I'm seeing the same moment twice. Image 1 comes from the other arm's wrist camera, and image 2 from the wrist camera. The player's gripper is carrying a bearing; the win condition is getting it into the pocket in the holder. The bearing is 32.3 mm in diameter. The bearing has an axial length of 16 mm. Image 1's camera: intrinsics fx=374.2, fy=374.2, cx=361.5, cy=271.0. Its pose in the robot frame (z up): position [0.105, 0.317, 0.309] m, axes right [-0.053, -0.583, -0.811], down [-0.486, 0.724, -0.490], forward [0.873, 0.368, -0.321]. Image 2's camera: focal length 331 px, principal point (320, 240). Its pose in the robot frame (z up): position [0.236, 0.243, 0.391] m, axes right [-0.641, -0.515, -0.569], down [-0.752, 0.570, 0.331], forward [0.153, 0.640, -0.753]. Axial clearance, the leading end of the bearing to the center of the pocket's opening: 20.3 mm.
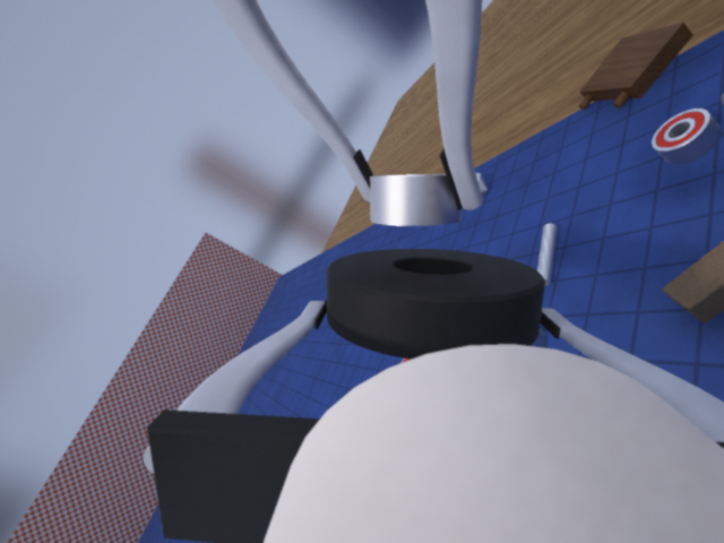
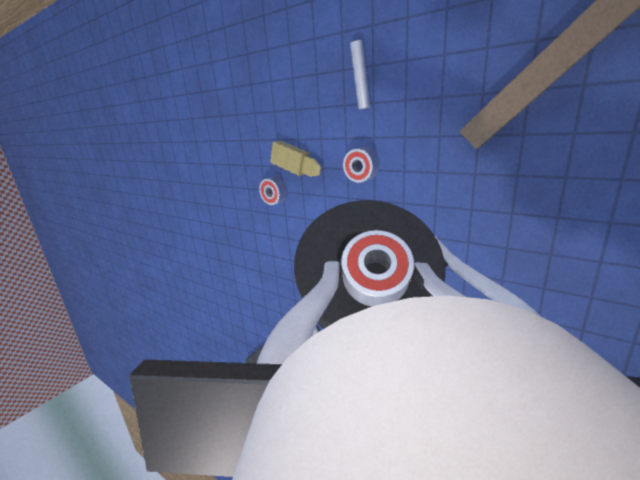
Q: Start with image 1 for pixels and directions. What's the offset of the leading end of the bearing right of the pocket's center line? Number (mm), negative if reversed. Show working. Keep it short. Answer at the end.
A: Leading end at (415, 220), pocket at (432, 264)
Gap along the axis ≈ 20.3 mm
Pushed straight in, it lands at (413, 274)
Its miss has a component of 18.7 px left
Scale that way ≈ 2.55 px/mm
Offset = 18.7 / 2.55 = 7.3 mm
Answer: -7.3

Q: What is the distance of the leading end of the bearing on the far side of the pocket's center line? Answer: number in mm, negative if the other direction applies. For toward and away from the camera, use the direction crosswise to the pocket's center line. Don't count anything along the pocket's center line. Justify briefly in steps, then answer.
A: Image 1: leading end at (415, 220), pocket at (432, 264)
Image 2: leading end at (375, 274), pocket at (365, 254)
Let g be the gap along the axis, d the offset away from image 1's camera, and s the offset to the right in image 1
s ≈ -7.3 mm
In image 1 it looks 15.7 mm out along the axis: 0.98 g + 0.22 d + 0.01 s = 15.7
In image 2 it looks -8.9 mm out along the axis: 0.43 g + 0.72 d + 0.54 s = -8.9
Solving: g = 20.4 mm, d = -19.1 mm
Answer: -19.1
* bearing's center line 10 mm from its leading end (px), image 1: (415, 192)
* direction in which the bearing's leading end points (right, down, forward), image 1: [0.02, 0.97, 0.24]
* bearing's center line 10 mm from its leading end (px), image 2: (376, 266)
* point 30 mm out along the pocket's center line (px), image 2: (369, 228)
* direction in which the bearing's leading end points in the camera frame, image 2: [0.09, 0.46, 0.89]
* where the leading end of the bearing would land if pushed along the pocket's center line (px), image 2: (372, 288)

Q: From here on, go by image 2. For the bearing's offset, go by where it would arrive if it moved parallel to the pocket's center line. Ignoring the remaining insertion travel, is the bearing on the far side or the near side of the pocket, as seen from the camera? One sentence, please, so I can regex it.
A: It is on the near side.

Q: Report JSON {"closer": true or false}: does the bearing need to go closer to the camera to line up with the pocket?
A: {"closer": false}
